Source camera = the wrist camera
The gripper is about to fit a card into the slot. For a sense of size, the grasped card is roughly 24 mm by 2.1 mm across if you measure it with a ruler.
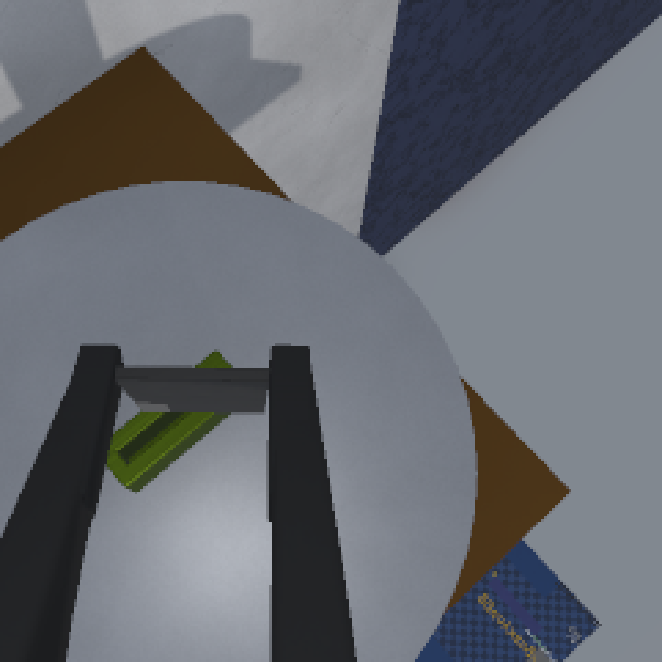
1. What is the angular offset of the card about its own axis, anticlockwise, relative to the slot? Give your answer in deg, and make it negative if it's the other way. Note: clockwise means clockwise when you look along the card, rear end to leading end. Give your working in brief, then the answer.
Across its leading end, its midline runs from (142, 406) to (264, 408)
Matched to the slot, that would run from (156, 447) to (249, 368)
So it's rolled about 42° clockwise
=> -42

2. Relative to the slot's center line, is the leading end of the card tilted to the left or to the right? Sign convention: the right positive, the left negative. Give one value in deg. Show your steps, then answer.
Leading end at (203, 407)
30 mm back along its center line: (193, 376)
If it were straight, that would be at (190, 369)
The difference has a component of 3.4 px to the right
At about 6.34 px/mm, that's 3.4 / 6.34 = 0.5 mm
Its rear end leans asin(0.5 / 30) = 1° that way, so its leading end points to the left
=> -1

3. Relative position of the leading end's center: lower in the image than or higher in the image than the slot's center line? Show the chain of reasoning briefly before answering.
Leading end at (203, 407), slot at (171, 416)
Gap along the axis ≈ 3.0 mm
Pushed straight in, it lands at (204, 410)
Its miss has a component of 6.3 px toward the top of the picture
Scale that way ≈ 4.88 px/mm
Offset = 6.3 / 4.88 = 1.3 mm
=> higher

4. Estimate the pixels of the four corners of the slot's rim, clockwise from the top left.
(116, 451), (214, 370), (224, 382), (127, 464)

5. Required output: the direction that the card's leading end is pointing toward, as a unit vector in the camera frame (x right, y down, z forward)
[-0.03, 0.22, 0.98]

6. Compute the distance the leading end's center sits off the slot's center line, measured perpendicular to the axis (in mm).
6.8
